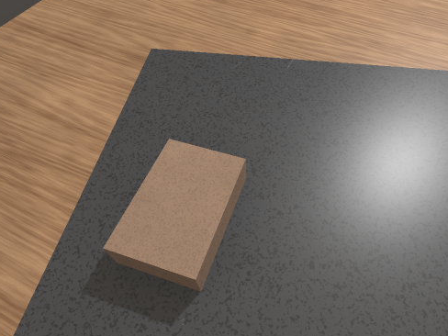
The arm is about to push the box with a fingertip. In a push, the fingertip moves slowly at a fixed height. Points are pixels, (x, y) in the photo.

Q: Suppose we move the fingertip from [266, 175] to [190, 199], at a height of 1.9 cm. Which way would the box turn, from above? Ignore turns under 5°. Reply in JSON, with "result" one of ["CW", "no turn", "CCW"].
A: {"result": "CCW"}
